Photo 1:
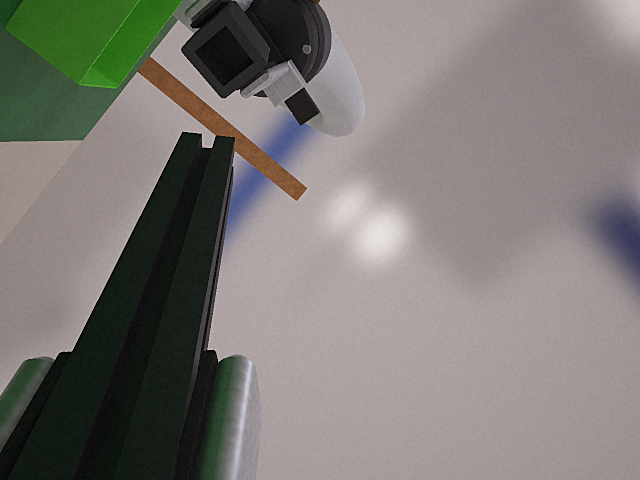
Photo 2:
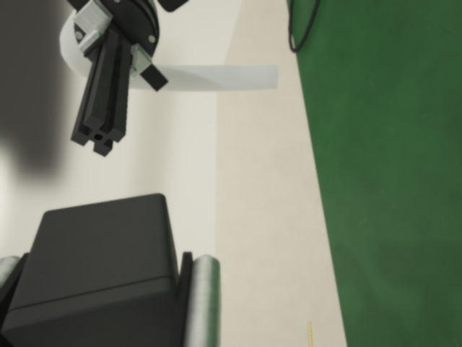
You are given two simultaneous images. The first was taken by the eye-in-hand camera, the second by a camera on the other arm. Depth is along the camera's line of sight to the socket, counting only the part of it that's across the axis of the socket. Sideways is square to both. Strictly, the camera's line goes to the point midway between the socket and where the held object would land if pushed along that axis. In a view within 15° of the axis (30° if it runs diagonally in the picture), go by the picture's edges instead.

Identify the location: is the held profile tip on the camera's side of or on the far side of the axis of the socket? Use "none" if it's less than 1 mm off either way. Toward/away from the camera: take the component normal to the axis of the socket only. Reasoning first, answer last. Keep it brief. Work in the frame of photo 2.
Photo 2: tip at (98, 137), socket at (118, 240)
Photo 1: tip at (208, 158), socket at (224, 57)
Let g be the gap along the axis, d the offset away from photo 2's camera, and s the offset to the right in photo 2
s ≈ -9.6 mm
In photo 2 it looks 40.4 mm out along the axis: 0.75 g - 0.66 d - 0.06 s = 40.4
In photo 1 it looks 27.4 mm out along the axis: 0.3 g + 0.95 d + 0.01 s = 27.4
Solving: g = 61.5 mm, d = 9.5 mm
Final answer: Far side
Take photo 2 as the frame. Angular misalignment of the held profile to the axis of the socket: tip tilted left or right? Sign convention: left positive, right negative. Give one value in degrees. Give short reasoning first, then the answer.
Tip at (98, 137)
50 mm back along its center line: (108, 81)
If it were straight, that would be at (108, 90)
The difference has a component of 1.5 px left
At about 2.08 px/mm, that's 1.5 / 2.08 = 0.7 mm
Its tail end leans asin(0.7 / 50) = 1° that way, so its tip points right
Final answer: -1
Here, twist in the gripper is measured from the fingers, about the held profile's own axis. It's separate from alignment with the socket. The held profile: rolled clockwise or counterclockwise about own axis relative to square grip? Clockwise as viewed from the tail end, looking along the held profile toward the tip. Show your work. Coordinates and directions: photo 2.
Across its tip, its midline runs from (80, 127) to (115, 146)
Square in the fingers, that would run from (82, 125) to (113, 147)
So it's rolled about 8° clockwise
Final answer: Clockwise
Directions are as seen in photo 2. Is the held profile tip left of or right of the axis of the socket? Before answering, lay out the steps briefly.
Tip at (98, 137), socket at (118, 240)
Gap along the axis ≈ 61.6 mm
Pushed straight in, it lands at (70, 265)
Its miss has a component of 43.9 px left
Scale that way ≈ 4.57 px/mm
Offset = 43.9 / 4.57 = 9.6 mm
Final answer: Left
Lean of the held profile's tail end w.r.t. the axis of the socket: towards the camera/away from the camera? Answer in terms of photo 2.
Towards
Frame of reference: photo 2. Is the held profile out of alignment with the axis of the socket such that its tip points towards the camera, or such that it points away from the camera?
Away
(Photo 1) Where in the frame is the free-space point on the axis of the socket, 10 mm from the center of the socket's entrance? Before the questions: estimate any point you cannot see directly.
(220, 64)
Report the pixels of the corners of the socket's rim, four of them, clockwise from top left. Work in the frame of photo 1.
(194, 51), (225, 25), (254, 62), (223, 86)
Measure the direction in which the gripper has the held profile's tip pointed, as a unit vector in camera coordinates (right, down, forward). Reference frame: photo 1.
[-0.11, -0.55, 0.83]
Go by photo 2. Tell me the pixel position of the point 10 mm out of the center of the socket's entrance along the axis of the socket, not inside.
(120, 210)
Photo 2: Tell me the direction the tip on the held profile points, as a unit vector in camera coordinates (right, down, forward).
[0.22, 0.67, -0.71]
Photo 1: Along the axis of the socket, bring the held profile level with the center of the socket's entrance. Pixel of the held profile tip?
(234, 90)
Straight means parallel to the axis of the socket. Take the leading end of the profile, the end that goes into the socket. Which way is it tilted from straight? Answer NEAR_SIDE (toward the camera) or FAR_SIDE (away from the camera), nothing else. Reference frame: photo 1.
FAR_SIDE
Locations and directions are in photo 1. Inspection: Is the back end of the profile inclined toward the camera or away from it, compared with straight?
The back end is inclined 6° toward the camera.
